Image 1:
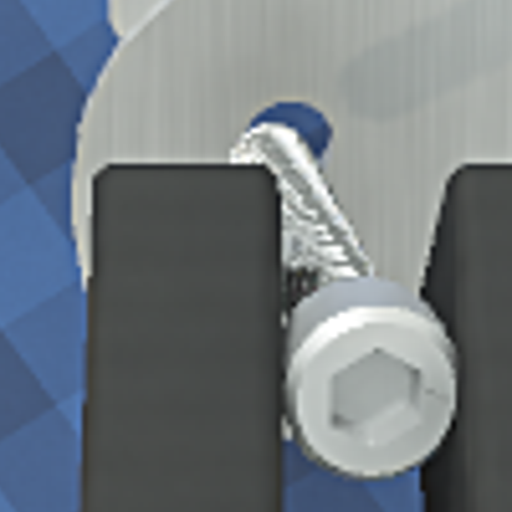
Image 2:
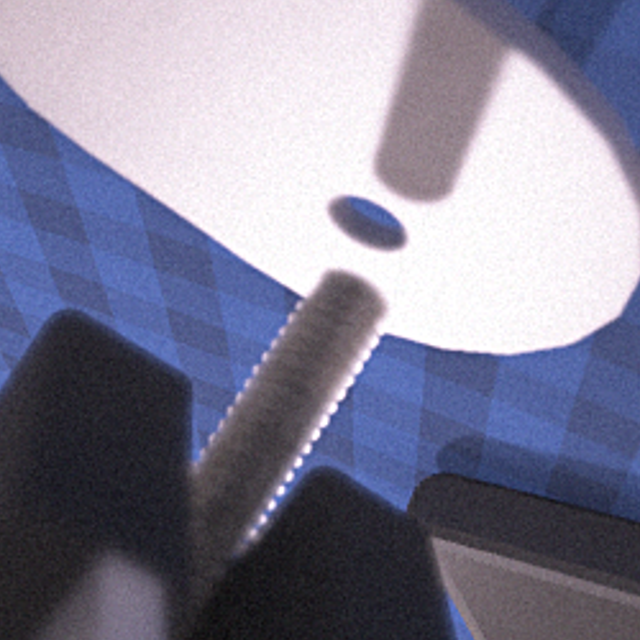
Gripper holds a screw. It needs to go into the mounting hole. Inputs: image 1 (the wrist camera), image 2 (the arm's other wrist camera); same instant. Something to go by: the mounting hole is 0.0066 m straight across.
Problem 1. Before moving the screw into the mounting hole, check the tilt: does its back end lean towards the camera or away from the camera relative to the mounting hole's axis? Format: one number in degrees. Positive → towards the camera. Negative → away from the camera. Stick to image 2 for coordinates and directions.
-2
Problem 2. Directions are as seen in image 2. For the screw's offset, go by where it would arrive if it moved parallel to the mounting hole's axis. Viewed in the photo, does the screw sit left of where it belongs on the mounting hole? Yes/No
No
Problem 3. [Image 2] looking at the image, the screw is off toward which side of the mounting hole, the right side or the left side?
the right side
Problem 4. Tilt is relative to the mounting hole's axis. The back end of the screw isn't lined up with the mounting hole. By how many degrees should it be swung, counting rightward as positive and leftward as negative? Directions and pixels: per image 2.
+5°
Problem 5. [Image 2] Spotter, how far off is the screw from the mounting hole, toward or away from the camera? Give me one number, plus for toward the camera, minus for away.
-1 mm
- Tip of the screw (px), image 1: (270, 163)
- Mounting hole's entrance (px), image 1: (289, 144)
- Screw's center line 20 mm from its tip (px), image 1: (314, 261)
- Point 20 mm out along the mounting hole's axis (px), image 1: (315, 255)
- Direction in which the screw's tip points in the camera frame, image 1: [-0.12, -0.15, 0.98]
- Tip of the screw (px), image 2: (358, 291)
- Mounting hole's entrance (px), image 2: (367, 224)
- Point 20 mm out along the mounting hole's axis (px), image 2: (244, 456)
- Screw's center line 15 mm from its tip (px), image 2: (248, 461)
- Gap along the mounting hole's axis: 5 mm
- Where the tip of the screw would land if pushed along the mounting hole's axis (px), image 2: (384, 240)
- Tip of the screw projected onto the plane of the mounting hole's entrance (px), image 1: (265, 140)
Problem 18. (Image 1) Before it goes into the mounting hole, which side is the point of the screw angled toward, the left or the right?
It's angled toward the left.
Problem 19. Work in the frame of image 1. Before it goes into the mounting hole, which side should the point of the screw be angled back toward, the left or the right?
It should be angled back toward the right.
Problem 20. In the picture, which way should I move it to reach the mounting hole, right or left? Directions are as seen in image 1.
right
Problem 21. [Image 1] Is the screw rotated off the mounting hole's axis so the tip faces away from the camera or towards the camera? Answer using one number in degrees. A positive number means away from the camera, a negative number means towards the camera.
3
